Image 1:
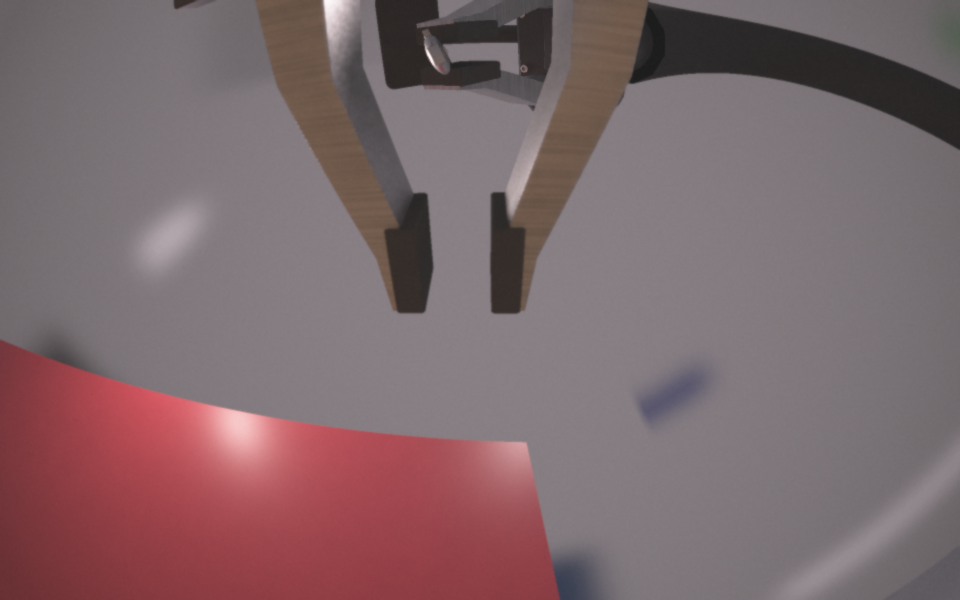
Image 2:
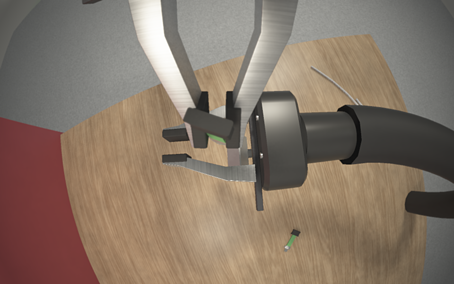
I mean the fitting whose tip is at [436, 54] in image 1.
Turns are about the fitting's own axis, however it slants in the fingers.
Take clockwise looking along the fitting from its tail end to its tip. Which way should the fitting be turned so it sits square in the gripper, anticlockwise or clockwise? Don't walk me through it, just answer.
anticlockwise
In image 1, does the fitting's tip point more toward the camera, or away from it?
toward
